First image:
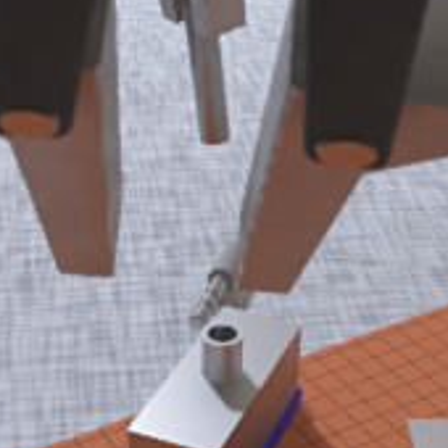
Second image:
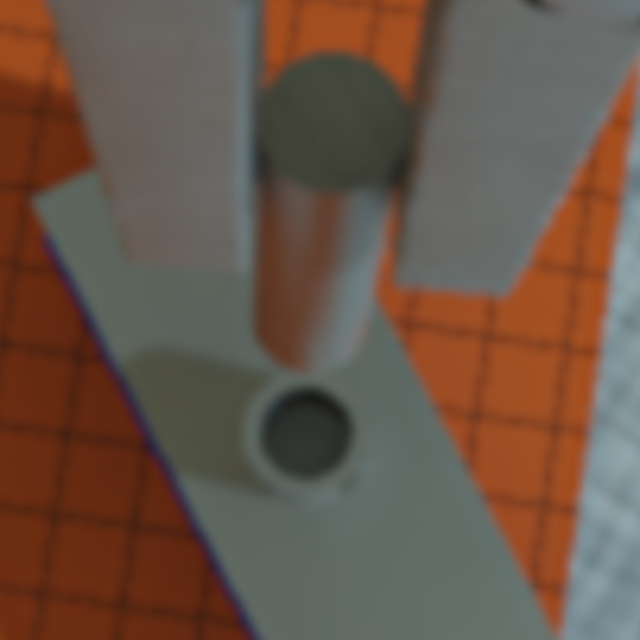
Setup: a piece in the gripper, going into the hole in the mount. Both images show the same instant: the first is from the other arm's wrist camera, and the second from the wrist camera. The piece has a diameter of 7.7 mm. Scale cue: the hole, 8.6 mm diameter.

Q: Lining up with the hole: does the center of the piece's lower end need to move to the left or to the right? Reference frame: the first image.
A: right
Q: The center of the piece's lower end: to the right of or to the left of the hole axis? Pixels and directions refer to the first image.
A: left
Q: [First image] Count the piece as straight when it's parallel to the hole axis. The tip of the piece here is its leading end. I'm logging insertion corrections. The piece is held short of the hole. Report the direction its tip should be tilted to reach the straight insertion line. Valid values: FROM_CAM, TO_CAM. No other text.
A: TO_CAM
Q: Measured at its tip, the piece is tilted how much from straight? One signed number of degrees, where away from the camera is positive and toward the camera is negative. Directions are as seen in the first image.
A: +3°
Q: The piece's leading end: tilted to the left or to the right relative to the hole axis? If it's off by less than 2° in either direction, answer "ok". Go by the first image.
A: right
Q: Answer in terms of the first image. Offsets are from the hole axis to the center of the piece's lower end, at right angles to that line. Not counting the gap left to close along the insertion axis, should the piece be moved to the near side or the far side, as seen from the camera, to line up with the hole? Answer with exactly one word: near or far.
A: far
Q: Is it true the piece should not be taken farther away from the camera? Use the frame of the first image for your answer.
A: No
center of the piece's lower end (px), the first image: (215, 138)
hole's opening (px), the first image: (222, 333)
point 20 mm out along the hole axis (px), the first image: (222, 271)
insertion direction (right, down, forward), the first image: [-0.01, 0.80, 0.60]
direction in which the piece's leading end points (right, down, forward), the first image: [0.10, 0.76, 0.64]
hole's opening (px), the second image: (306, 433)
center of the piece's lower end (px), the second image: (309, 316)
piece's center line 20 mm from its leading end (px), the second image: (320, 230)
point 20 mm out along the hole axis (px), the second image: (306, 412)
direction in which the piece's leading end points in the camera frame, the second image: [-0.09, 0.18, 0.98]
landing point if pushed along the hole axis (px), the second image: (309, 404)
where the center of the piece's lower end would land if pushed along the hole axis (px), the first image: (214, 336)
